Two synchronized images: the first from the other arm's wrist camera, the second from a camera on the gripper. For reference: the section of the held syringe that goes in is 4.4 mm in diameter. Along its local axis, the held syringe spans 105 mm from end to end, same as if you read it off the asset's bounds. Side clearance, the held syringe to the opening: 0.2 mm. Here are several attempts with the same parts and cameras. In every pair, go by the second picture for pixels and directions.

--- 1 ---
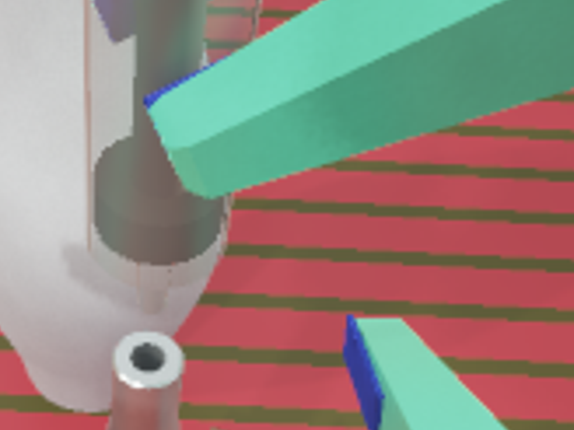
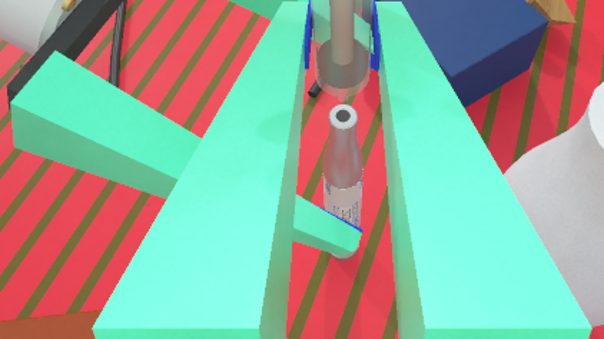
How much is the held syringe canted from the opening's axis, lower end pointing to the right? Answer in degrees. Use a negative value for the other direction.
0
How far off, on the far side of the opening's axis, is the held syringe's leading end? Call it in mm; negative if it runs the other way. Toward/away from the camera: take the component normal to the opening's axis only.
0.0
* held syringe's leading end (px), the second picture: (342, 97)
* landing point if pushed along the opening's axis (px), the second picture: (342, 115)
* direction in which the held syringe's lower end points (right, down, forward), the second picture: [0.01, 0.64, 0.77]

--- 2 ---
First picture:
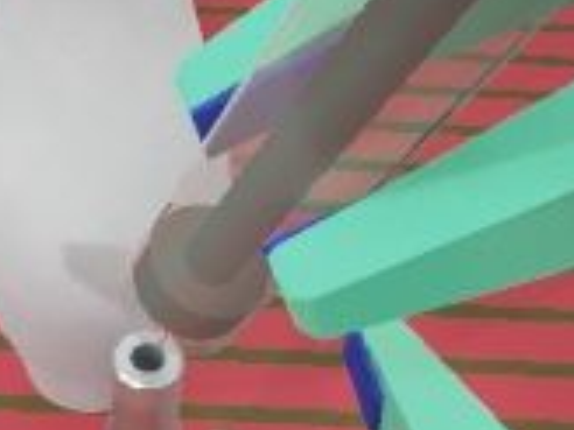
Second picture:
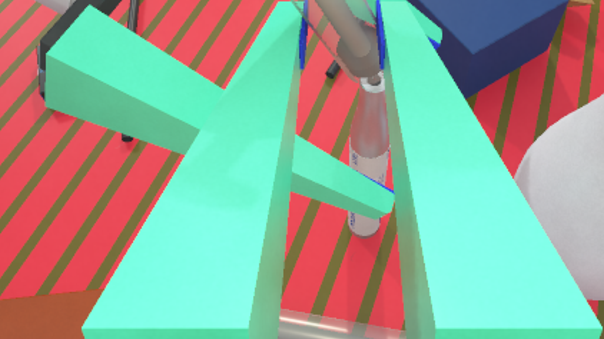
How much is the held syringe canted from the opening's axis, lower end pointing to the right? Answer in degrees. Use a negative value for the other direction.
16
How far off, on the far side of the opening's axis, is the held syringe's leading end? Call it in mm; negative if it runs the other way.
-0.3
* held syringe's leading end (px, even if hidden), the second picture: (378, 75)
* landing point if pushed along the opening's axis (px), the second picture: (377, 80)
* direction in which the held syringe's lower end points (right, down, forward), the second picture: [0.29, 0.45, 0.85]

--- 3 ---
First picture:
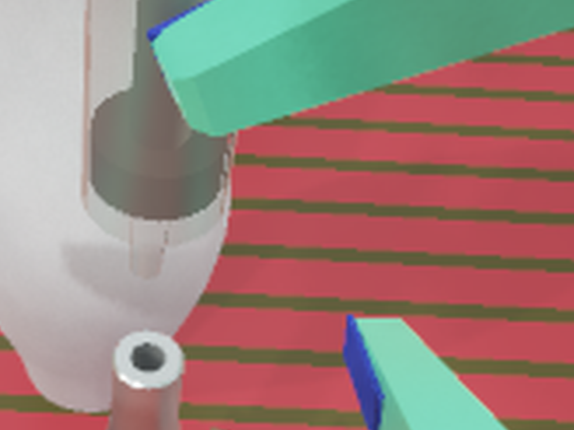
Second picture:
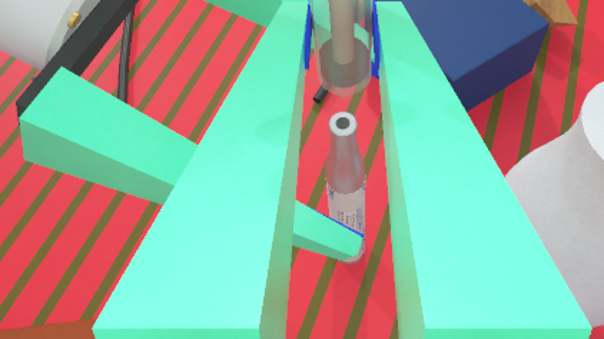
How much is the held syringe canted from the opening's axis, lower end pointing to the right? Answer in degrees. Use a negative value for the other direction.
0
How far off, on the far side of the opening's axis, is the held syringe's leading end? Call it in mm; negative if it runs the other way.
0.4
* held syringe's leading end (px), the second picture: (345, 94)
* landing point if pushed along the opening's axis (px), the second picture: (346, 121)
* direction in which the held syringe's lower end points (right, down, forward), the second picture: [0.03, 0.62, 0.79]

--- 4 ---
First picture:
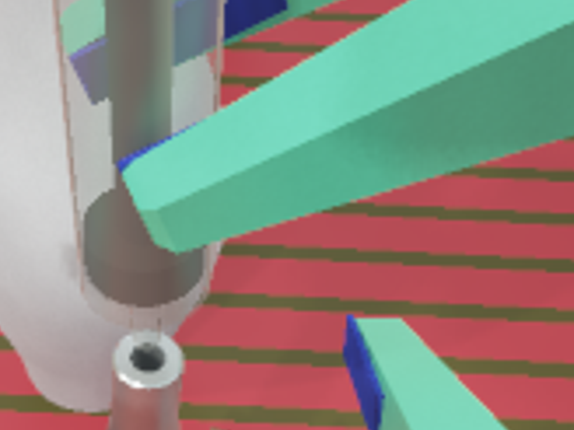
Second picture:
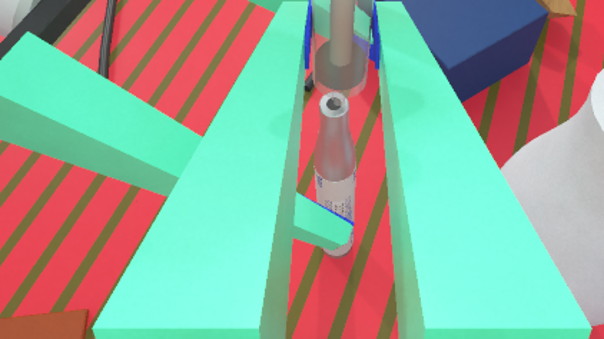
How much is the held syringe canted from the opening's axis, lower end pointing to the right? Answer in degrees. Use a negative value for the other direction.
-2
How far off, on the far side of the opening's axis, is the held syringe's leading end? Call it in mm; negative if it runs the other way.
-0.3
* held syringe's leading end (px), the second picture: (338, 101)
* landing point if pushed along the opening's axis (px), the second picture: (338, 104)
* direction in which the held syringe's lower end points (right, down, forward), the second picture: [-0.03, 0.68, 0.74]

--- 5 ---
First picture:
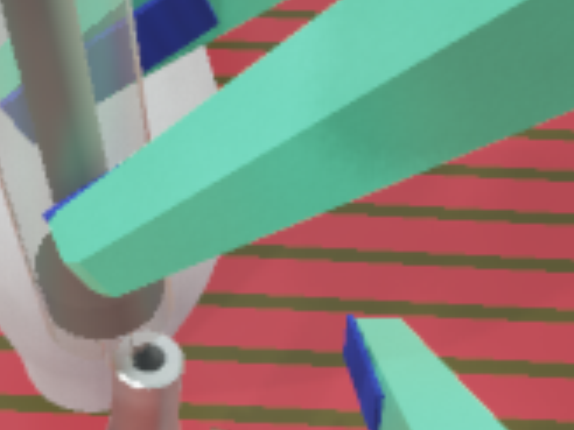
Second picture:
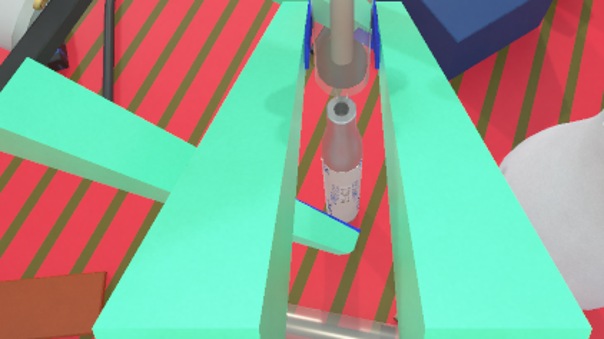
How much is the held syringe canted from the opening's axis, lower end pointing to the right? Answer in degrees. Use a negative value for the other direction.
0
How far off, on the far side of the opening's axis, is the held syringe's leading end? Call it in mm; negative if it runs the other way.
3.7
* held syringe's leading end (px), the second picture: (342, 97)
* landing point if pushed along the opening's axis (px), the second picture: (342, 98)
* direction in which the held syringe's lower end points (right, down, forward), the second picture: [0.00, 0.64, 0.77]

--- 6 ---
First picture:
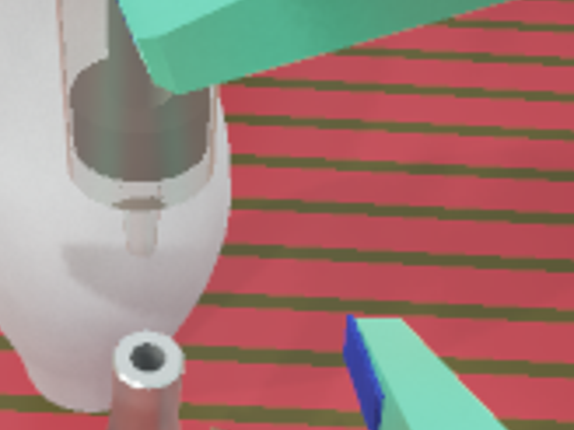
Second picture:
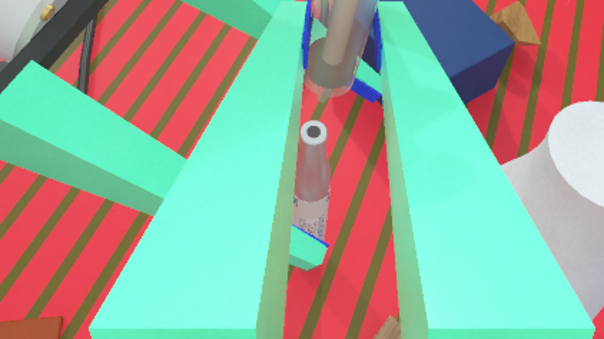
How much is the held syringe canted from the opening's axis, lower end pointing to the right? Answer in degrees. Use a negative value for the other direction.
-6
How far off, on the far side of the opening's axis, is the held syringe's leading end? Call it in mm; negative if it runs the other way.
1.0
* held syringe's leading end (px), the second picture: (322, 97)
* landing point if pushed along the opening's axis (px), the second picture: (319, 129)
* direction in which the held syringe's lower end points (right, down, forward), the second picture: [-0.17, 0.64, 0.75]
